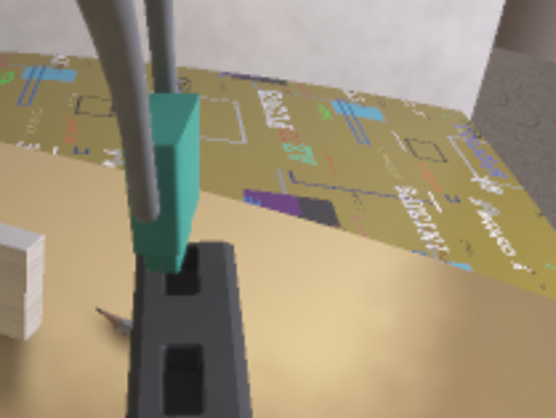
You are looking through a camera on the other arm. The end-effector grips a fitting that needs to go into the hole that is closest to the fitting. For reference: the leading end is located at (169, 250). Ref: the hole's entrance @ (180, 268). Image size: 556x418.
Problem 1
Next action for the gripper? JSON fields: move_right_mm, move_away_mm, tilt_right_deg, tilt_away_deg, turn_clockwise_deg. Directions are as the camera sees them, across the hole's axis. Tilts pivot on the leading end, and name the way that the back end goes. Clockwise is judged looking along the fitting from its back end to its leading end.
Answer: {"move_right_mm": 2.1, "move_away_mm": 4.5, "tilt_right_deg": 0, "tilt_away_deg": -2, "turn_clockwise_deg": -9}
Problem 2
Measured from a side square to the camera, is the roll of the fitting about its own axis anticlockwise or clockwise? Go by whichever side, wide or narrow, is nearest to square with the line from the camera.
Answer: clockwise
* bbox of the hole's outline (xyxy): [163, 245, 198, 294]
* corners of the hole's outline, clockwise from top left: (164, 246), (196, 245), (198, 293), (163, 294)
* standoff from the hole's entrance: 7 mm
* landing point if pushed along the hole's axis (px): (171, 280)
